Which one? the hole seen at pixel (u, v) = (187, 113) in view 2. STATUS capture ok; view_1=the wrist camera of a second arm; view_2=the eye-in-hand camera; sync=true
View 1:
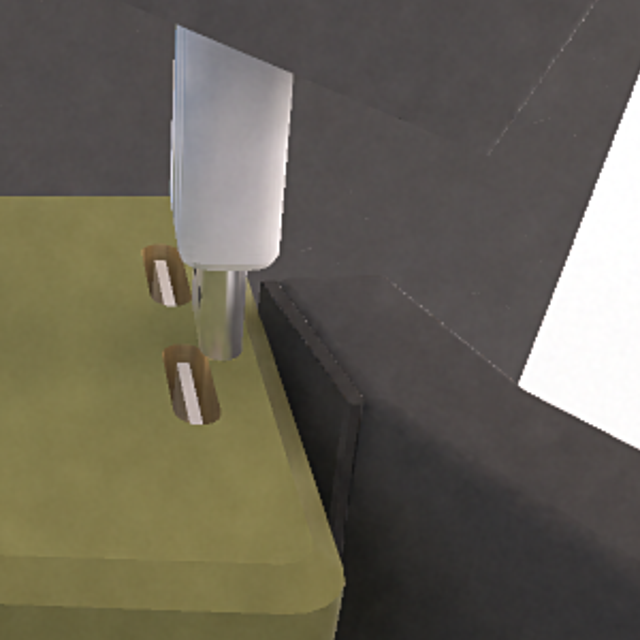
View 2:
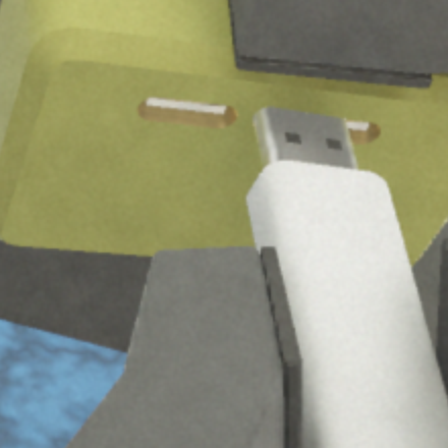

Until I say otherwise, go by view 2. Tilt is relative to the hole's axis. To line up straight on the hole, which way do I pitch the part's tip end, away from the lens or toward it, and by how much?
Away from the lens, 2°
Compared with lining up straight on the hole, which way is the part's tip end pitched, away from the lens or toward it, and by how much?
Toward the lens, 2°
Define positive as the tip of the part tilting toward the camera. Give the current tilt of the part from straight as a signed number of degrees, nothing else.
2
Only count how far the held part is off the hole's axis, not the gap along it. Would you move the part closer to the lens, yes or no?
Yes
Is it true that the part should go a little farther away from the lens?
No
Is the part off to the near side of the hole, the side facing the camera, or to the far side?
far
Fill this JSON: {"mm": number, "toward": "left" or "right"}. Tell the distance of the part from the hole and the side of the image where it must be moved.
{"mm": 9, "toward": "left"}
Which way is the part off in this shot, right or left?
It's off to the right.
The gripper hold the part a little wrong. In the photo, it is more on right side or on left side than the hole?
Right side
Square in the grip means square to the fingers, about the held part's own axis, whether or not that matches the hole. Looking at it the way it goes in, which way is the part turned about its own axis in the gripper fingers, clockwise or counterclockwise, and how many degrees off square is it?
22° clockwise
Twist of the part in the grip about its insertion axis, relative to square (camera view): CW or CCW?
CW
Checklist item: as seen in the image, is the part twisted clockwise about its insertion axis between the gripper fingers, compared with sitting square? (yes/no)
Yes
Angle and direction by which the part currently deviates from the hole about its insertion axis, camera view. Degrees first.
3° clockwise
